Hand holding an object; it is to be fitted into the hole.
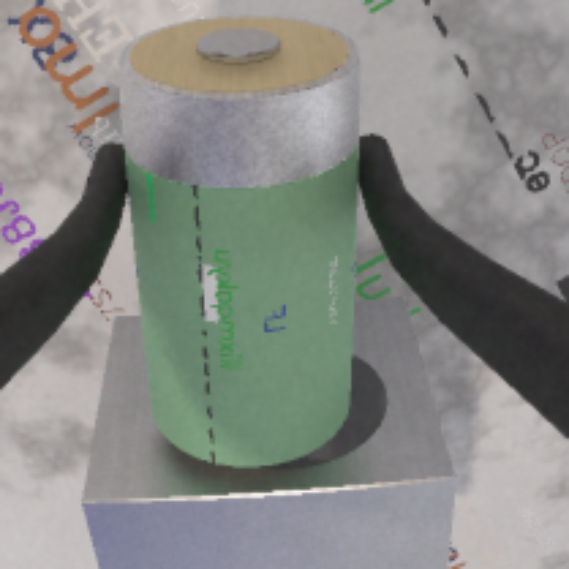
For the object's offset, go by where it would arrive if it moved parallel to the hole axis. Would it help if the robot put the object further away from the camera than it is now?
Yes

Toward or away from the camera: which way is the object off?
Toward the camera

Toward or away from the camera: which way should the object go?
Away from the camera

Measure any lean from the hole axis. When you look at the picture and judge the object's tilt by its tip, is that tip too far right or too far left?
The tip is too far left.

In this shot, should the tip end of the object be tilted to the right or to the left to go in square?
It should be tilted to the right.

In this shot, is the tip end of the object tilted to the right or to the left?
It's tilted to the left.

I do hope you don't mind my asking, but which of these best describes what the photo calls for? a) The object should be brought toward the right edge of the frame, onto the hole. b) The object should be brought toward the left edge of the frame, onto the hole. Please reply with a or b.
a
